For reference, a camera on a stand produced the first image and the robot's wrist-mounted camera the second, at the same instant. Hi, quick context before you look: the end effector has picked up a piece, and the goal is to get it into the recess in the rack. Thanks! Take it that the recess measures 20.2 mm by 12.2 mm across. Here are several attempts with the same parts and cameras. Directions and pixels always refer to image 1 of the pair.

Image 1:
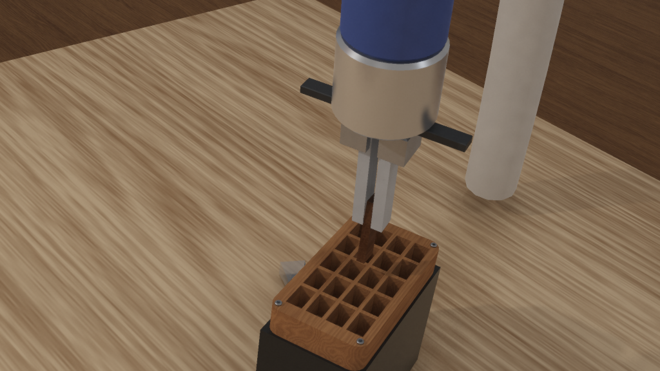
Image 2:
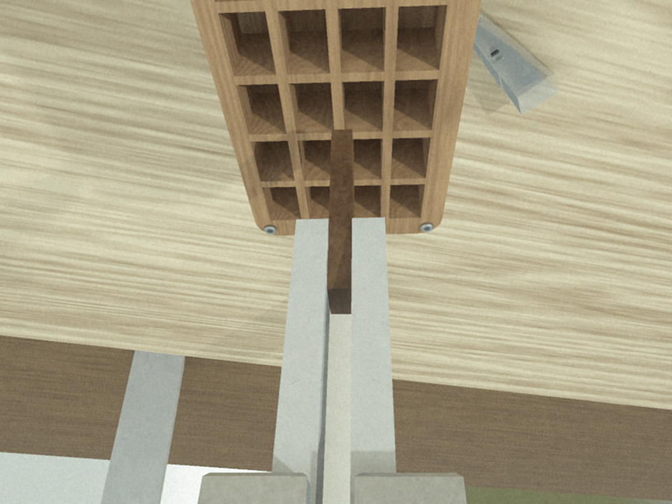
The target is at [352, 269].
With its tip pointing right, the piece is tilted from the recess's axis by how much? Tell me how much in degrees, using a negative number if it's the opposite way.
0
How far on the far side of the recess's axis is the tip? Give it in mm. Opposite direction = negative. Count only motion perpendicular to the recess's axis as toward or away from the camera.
1.3
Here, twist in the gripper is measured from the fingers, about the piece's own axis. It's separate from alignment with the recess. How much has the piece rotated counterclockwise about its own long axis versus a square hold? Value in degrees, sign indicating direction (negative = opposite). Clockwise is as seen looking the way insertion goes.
0
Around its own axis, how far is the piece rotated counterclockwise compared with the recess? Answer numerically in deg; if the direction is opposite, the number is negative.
1
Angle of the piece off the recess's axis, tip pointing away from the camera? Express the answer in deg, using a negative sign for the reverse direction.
0

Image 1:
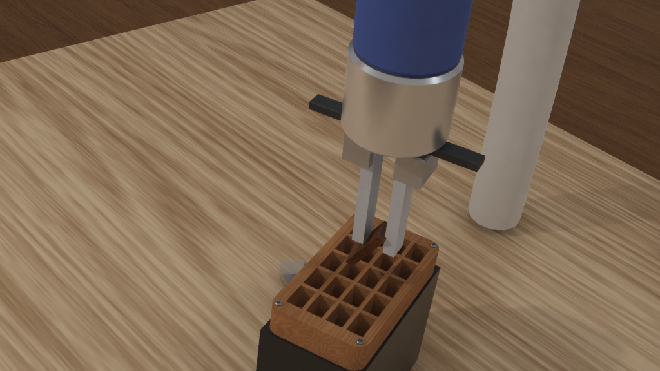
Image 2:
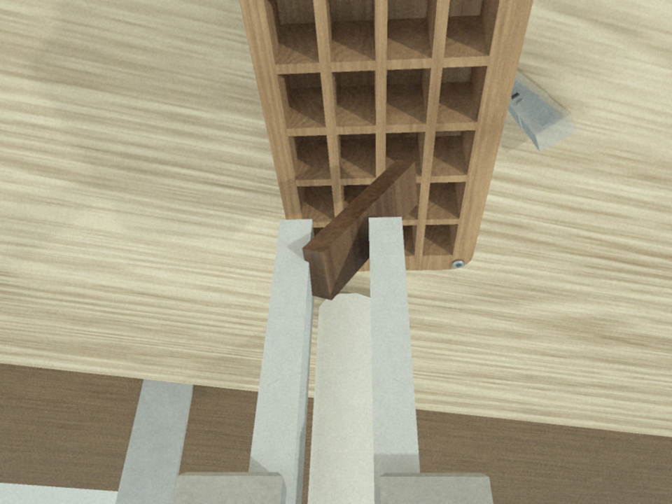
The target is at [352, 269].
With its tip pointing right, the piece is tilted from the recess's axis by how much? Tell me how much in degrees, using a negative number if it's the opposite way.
-20
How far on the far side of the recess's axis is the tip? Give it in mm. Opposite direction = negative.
-3.4
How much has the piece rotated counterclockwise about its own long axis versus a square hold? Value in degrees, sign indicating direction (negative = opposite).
6
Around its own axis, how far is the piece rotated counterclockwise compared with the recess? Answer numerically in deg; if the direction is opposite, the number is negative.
10
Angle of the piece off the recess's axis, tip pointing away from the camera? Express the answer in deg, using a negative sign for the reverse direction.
28

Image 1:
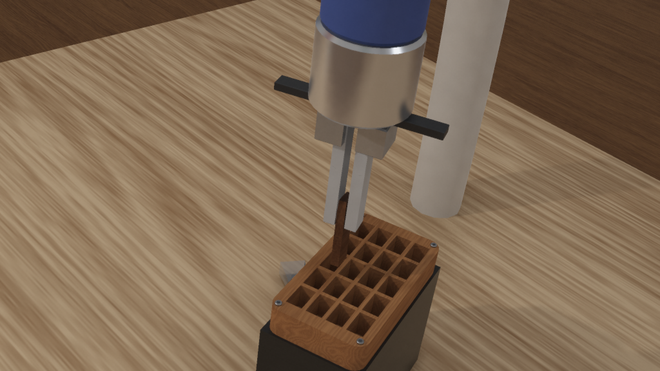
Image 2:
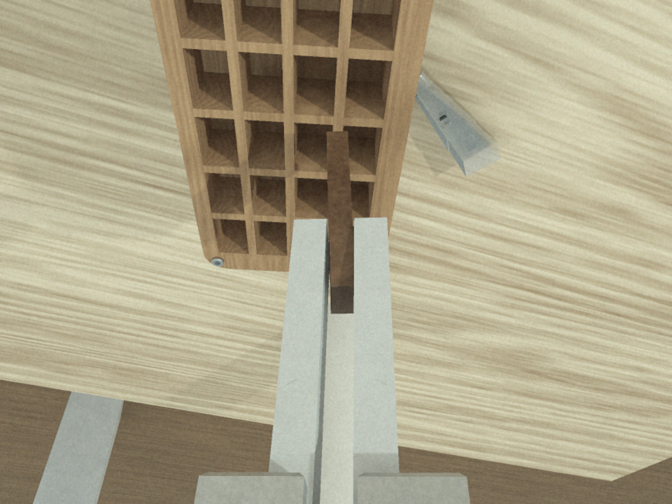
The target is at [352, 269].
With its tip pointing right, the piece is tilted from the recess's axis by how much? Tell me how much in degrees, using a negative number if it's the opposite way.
2
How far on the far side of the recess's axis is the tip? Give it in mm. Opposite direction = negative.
-6.7
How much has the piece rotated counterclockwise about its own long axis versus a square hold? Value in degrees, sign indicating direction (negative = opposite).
-4
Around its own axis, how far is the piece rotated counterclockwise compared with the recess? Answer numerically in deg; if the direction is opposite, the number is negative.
3
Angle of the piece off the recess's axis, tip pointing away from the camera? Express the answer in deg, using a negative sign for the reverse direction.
-5
